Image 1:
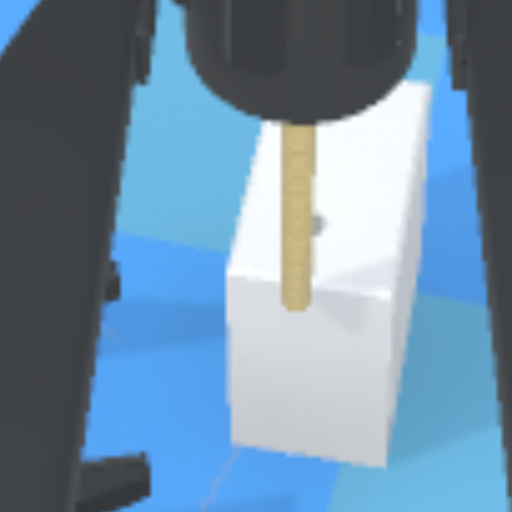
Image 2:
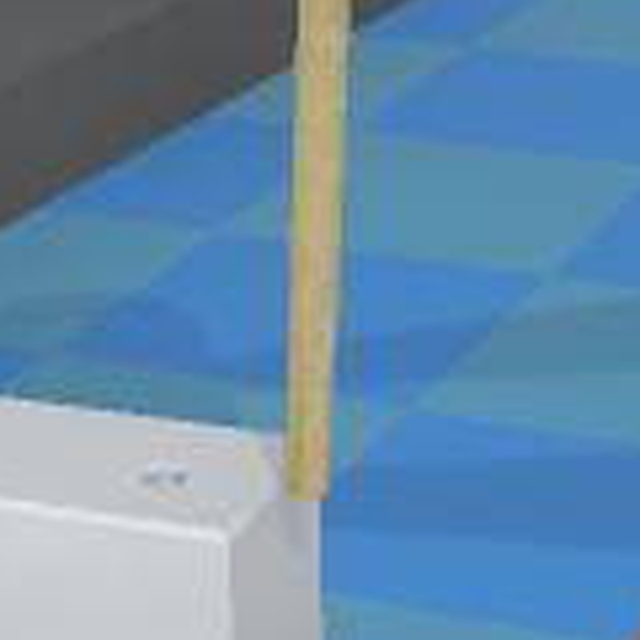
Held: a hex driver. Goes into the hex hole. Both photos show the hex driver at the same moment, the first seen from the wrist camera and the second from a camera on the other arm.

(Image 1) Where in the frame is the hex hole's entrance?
[310, 222]

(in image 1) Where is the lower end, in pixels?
[296, 301]

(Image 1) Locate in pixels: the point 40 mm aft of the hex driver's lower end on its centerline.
[300, 38]

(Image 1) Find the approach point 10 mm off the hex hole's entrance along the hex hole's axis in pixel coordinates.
[310, 159]

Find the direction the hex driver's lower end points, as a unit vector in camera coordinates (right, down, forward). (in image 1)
[0.00, 0.73, 0.68]

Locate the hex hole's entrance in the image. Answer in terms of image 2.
[166, 476]

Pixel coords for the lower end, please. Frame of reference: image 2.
[307, 491]

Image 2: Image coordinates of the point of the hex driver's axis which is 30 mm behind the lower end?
[322, 46]

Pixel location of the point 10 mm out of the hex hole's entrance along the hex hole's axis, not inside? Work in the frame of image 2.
[161, 337]

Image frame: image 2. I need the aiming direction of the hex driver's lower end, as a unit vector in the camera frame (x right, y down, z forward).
[-0.01, 0.88, 0.47]

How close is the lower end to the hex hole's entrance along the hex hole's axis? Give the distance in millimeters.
0 mm

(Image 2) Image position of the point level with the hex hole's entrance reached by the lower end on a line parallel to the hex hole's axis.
[307, 494]

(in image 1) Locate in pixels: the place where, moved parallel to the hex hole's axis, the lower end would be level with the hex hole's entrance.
[296, 302]

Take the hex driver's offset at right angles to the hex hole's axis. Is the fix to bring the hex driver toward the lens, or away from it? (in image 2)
Away from the lens, 3 mm.

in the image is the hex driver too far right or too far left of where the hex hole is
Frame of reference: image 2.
too far right

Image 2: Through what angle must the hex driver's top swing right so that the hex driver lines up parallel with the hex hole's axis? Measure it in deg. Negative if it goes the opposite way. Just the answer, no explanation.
-2.3

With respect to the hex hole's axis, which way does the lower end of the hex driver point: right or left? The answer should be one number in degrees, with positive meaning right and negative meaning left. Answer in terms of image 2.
-2.3

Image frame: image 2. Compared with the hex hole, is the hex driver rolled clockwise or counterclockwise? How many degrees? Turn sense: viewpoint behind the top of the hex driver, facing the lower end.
Hard to tell from this view: somewhere between 9.0 degrees clockwise and 30.0 degrees counterclockwise. A closer look or another angle would help.
